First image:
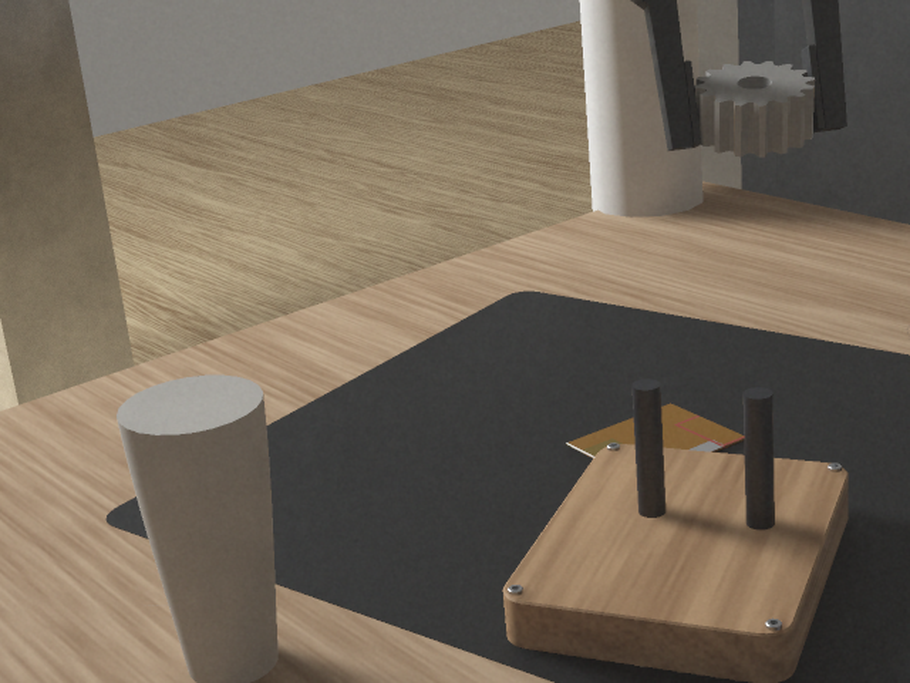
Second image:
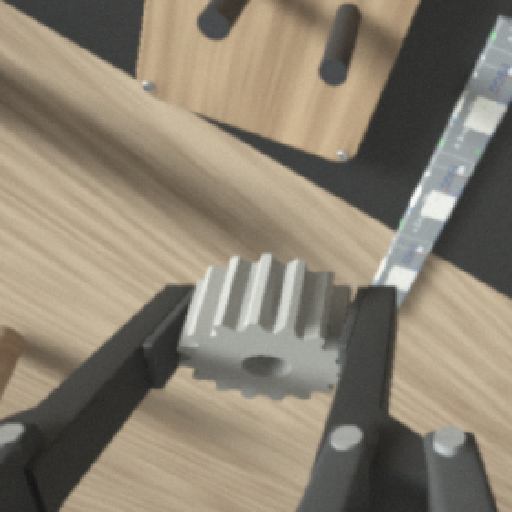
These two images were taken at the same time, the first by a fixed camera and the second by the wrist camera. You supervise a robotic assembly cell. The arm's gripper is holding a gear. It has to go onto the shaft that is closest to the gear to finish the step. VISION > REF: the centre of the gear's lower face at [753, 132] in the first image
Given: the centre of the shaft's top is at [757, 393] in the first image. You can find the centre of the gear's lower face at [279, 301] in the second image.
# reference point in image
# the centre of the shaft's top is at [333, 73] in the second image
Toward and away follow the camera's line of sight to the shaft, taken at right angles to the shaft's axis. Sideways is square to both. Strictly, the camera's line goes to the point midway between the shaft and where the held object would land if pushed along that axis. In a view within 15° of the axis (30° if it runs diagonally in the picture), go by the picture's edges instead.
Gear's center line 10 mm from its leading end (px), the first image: [754, 102]
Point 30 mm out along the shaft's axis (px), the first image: [756, 309]
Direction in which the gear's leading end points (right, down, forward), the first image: [0.09, 0.85, 0.51]
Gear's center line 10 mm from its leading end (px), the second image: [271, 340]
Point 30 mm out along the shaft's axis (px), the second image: [320, 119]
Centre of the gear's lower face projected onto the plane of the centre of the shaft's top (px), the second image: [331, 102]
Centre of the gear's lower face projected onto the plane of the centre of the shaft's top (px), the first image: [759, 406]

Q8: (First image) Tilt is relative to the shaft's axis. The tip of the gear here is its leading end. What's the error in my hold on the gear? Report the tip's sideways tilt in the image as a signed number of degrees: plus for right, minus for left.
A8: -2°

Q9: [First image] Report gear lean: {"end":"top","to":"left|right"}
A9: {"end":"top","to":"right"}

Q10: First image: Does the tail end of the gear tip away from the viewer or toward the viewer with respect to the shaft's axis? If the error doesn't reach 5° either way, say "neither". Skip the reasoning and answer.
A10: Toward

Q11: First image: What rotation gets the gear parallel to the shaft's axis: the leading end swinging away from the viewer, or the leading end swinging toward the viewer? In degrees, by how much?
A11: 10° toward

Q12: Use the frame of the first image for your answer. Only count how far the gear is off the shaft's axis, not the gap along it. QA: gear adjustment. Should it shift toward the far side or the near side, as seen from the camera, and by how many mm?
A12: Far side, 11.0 mm

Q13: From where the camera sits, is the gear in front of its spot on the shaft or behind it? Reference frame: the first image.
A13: in front

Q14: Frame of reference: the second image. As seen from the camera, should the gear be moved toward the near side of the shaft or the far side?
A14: near

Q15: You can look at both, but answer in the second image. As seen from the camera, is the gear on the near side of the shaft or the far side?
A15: far

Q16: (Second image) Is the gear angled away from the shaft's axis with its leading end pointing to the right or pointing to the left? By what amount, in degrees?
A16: 3° left

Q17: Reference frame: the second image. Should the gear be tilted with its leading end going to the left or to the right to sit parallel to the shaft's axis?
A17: Right
